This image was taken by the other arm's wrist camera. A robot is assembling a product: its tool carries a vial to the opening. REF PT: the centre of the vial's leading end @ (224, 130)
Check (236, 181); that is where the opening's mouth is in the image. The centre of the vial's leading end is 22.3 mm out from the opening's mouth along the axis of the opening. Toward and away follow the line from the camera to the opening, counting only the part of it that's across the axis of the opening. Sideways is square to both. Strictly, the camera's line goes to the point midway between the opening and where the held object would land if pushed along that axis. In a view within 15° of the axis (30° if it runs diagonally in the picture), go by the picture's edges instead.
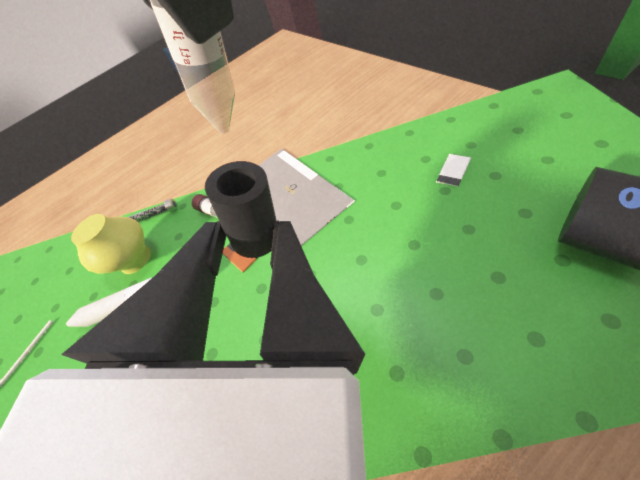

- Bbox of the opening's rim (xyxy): [216, 168, 255, 196]
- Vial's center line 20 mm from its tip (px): (202, 65)
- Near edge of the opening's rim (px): (240, 195)
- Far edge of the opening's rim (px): (232, 169)
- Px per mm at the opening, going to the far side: 1.8
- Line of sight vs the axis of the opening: 48.0°
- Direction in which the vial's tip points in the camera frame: [0.01, 0.56, 0.83]
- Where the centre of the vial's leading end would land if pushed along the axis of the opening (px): (240, 180)
